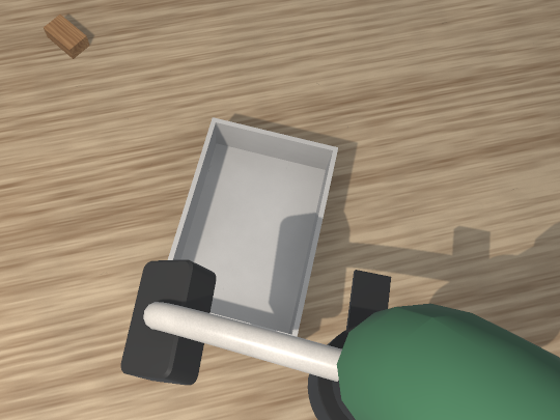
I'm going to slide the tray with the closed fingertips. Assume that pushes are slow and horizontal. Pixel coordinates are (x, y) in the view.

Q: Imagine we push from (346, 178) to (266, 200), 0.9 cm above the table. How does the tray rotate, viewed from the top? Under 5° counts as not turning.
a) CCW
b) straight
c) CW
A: a
